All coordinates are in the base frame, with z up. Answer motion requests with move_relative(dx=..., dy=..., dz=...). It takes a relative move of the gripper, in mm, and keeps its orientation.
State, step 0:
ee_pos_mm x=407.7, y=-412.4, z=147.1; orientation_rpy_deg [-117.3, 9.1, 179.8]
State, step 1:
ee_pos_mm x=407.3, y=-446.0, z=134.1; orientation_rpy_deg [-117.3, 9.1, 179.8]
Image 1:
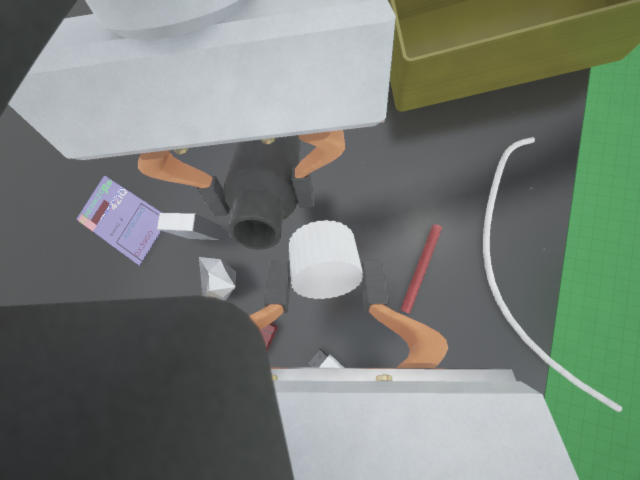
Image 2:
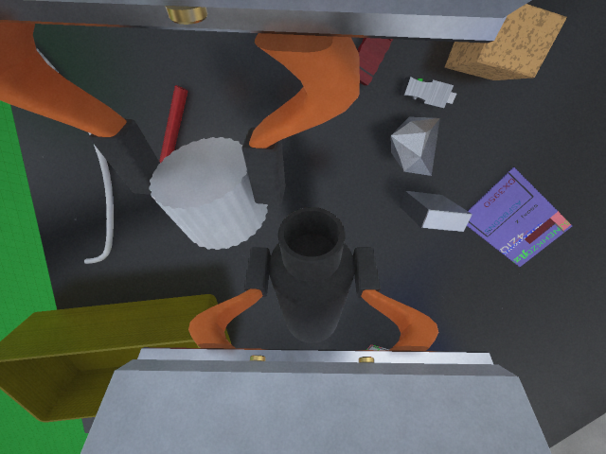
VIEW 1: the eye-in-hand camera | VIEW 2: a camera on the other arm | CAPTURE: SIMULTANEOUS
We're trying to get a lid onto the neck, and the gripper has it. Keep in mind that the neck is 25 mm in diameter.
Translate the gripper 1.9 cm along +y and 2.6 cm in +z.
move_relative(dx=0.0, dy=19.0, dz=26.0)
